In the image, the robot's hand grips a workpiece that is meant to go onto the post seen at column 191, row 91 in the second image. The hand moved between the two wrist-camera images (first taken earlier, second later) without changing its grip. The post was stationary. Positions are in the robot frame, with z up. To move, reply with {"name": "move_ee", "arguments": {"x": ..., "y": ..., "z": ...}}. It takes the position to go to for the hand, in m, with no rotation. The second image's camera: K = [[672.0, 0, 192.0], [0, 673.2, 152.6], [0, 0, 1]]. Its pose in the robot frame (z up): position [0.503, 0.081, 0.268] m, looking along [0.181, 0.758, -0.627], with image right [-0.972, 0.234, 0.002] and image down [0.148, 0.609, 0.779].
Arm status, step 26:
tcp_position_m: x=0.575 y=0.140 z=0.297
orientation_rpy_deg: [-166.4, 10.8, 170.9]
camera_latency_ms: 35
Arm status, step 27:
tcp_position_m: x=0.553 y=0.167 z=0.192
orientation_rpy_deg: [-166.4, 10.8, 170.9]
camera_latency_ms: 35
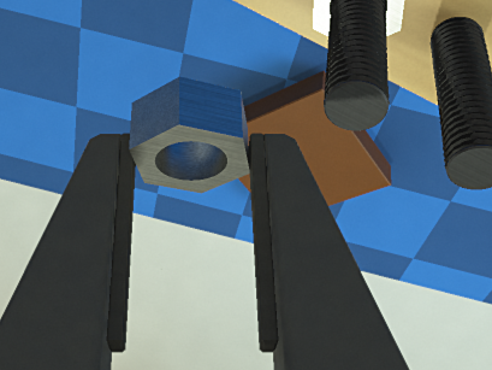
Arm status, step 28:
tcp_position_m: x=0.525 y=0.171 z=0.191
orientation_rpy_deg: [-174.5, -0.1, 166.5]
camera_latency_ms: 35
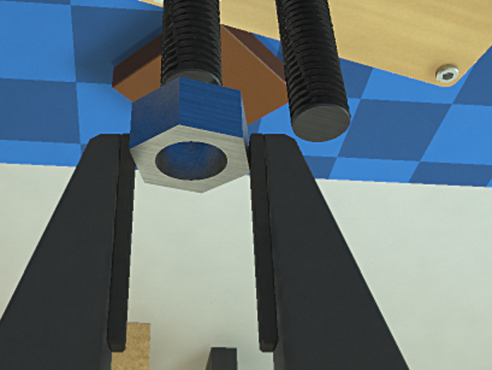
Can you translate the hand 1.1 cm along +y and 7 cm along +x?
{"name": "move_ee", "arguments": {"x": 0.595, "y": 0.182, "z": 0.191}}

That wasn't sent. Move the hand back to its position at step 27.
{"name": "move_ee", "arguments": {"x": 0.553, "y": 0.167, "z": 0.192}}

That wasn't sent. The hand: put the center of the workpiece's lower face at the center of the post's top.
{"name": "move_ee", "arguments": {"x": 0.525, "y": 0.171, "z": 0.186}}
